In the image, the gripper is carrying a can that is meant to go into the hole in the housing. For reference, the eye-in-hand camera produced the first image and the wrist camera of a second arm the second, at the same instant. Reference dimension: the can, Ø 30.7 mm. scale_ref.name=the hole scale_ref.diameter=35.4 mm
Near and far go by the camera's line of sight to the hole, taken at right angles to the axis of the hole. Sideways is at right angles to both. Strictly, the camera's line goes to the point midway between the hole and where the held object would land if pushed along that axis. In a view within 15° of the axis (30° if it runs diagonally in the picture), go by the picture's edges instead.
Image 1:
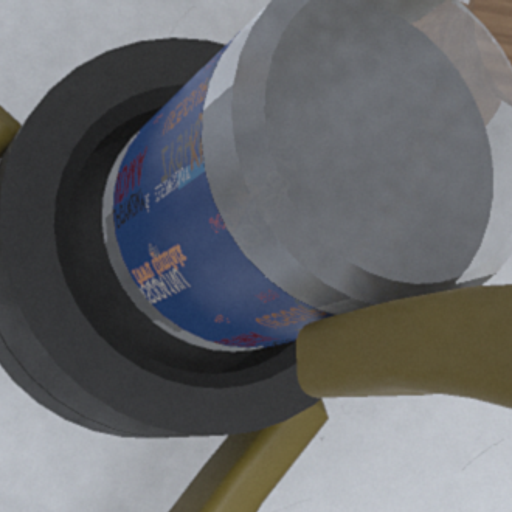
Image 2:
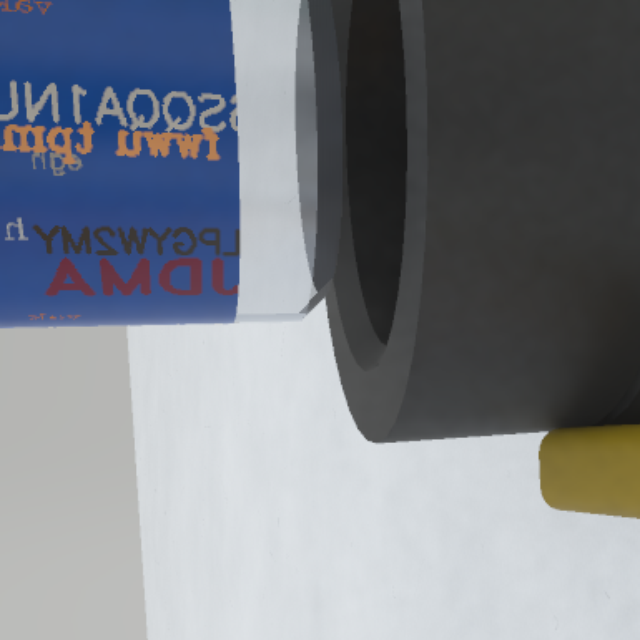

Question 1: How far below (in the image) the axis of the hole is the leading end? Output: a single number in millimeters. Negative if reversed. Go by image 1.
0.0
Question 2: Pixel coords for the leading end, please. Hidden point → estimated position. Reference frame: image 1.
(223, 231)
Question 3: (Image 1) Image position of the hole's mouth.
(214, 235)
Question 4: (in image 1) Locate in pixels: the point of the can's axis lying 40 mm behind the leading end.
(371, 151)
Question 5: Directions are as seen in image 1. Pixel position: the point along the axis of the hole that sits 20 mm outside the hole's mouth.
(274, 203)
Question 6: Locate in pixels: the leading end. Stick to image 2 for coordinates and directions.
(316, 134)
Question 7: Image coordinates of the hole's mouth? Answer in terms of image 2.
(356, 137)
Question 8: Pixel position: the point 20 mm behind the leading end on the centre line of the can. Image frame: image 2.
(30, 119)
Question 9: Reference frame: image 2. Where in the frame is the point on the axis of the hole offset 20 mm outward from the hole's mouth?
(80, 121)
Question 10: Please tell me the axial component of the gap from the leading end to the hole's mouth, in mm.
3.2 mm
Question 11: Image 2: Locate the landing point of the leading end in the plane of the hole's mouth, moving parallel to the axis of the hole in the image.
(356, 137)
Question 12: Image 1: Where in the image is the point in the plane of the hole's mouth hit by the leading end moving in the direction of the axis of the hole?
(214, 235)
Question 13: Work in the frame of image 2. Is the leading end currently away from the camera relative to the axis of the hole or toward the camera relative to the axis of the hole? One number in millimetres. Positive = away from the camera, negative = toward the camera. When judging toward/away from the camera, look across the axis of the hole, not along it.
0.0
